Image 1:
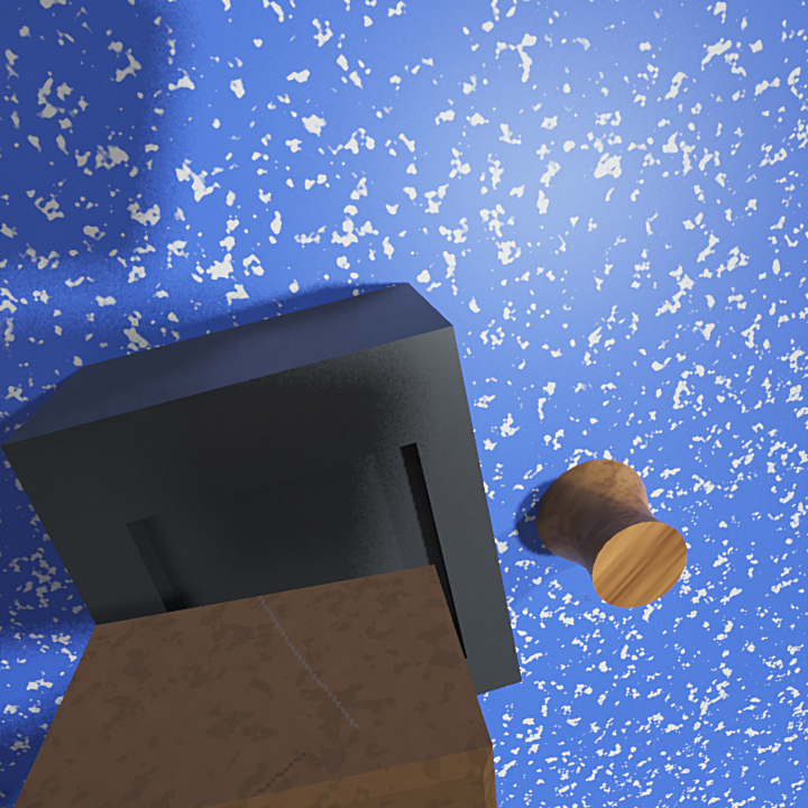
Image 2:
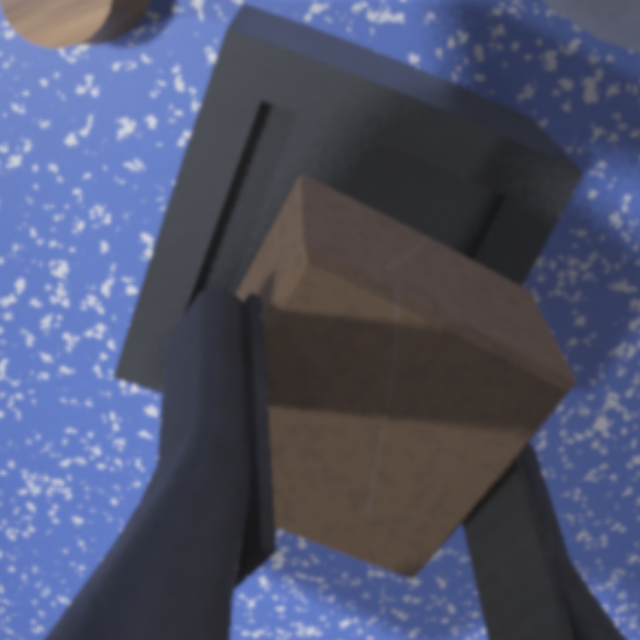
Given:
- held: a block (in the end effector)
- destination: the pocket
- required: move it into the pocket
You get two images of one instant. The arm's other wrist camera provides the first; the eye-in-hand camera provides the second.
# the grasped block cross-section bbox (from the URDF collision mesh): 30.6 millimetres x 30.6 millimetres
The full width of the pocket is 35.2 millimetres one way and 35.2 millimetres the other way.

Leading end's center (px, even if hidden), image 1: [297, 709]
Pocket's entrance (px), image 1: [313, 597]
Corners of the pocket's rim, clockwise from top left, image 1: [125, 523], [416, 442], [467, 658], [224, 733]
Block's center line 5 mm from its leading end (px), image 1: [297, 752]
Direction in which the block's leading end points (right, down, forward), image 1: [-0.15, -0.36, 0.92]
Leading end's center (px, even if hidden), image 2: [355, 334]
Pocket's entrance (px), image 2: [338, 260]
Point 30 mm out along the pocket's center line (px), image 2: [345, 374]
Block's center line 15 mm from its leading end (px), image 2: [364, 405]
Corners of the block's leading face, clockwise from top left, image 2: [304, 181], [517, 291], [394, 461], [198, 377]
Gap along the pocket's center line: 18.0 mm
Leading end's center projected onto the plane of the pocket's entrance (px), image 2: [350, 271]
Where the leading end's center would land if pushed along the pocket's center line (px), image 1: [295, 596]
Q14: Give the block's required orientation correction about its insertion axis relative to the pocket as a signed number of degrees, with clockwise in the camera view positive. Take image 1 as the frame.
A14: -6°
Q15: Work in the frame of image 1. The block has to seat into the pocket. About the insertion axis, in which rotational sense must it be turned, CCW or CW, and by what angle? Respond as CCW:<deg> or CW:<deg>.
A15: CCW:6
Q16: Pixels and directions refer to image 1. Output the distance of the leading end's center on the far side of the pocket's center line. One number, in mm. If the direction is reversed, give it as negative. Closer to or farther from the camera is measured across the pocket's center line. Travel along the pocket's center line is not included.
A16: -0.5
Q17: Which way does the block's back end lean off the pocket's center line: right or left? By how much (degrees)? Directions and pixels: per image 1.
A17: Left, 1°
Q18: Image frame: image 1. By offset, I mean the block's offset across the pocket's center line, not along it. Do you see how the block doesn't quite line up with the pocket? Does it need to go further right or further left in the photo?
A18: It needs to go further right.
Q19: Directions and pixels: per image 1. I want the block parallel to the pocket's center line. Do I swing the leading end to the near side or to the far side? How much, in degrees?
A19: 0°
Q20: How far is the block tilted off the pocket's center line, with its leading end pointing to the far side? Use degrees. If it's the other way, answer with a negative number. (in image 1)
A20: 0
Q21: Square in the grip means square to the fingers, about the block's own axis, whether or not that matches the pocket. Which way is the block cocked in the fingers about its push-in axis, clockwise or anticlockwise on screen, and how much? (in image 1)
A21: anticlockwise, 6°
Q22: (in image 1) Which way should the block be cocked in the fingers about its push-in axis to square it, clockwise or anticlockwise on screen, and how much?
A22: clockwise, 6°
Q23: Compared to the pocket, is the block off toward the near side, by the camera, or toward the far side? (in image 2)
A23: Toward the far side, 1.8 mm.
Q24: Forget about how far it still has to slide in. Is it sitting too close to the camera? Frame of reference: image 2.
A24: No
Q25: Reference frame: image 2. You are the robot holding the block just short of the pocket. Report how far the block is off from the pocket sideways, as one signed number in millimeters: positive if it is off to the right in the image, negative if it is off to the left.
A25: +1.4 mm
